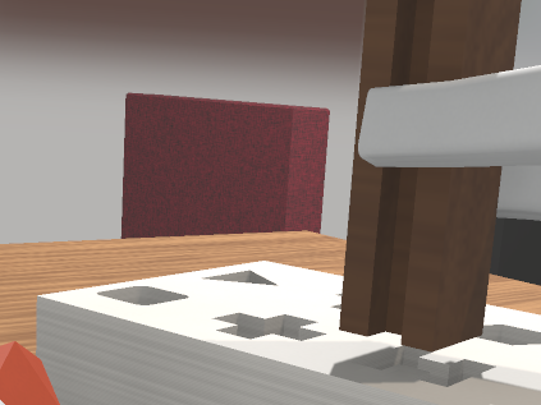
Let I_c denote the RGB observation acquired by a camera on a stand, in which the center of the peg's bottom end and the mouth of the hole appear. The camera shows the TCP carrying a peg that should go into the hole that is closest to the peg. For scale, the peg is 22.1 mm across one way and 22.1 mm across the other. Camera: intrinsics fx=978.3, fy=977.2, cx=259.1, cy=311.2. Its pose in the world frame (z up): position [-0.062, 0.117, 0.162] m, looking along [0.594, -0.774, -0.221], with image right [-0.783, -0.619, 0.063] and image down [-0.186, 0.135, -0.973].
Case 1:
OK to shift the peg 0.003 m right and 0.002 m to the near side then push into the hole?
Yes. It's already straight, so go ahead.
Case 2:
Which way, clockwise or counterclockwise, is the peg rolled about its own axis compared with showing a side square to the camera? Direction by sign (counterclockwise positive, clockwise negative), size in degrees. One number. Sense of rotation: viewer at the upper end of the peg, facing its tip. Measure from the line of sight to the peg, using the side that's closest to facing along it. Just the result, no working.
-29
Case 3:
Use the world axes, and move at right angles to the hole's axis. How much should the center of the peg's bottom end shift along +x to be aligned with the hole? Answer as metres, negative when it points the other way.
-0.004
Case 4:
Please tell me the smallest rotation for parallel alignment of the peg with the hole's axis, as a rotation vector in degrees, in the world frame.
[0, 0, 0]
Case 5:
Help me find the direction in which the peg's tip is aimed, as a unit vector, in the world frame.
[0.00, 0.00, -1.00]
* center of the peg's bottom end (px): [411, 332]
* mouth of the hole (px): [424, 364]
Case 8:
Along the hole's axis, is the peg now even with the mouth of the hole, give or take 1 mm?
no
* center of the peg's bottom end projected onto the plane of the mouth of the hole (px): [408, 360]
